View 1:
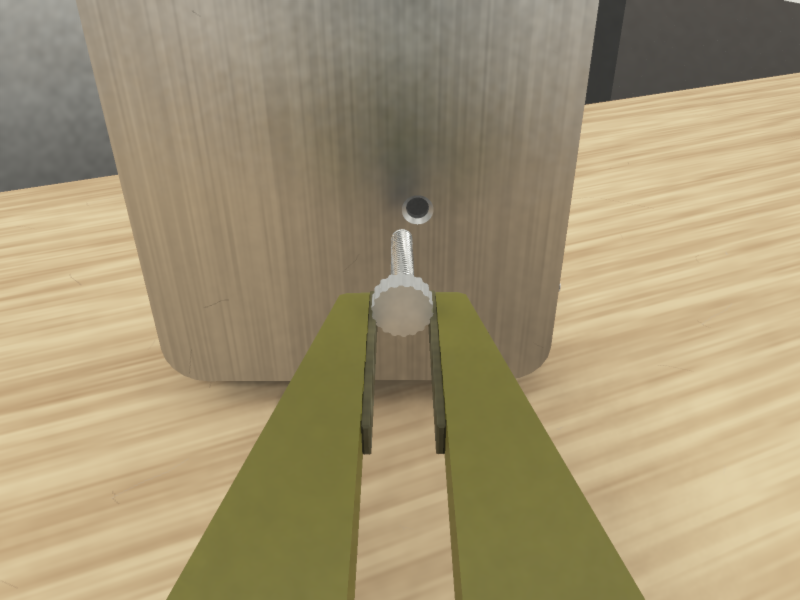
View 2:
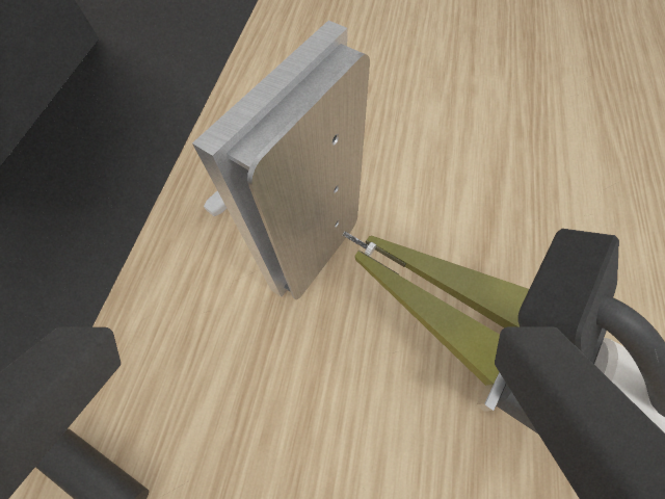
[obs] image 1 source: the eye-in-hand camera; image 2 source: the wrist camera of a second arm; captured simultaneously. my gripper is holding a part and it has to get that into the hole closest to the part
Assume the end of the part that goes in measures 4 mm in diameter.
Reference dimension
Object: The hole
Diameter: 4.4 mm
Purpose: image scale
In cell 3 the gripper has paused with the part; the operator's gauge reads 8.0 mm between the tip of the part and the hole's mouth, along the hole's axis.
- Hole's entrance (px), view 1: (417, 209)
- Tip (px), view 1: (402, 238)
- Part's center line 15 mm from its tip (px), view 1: (402, 280)
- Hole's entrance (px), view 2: (337, 223)
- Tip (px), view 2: (343, 233)
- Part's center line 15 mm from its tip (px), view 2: (361, 243)
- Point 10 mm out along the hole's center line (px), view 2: (348, 230)
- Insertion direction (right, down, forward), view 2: [-0.82, -0.51, 0.27]
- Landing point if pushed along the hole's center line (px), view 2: (334, 227)
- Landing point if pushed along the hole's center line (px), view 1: (401, 219)

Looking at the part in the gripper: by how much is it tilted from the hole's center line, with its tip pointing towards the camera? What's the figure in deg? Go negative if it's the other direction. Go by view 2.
0

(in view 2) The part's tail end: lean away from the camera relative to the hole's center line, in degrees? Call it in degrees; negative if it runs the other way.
0

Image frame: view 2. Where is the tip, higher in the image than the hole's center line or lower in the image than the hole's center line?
Lower

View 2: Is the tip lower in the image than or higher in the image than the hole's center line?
Lower

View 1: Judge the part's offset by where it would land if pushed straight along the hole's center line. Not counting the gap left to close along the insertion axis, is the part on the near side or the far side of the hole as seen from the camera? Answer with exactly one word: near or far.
far
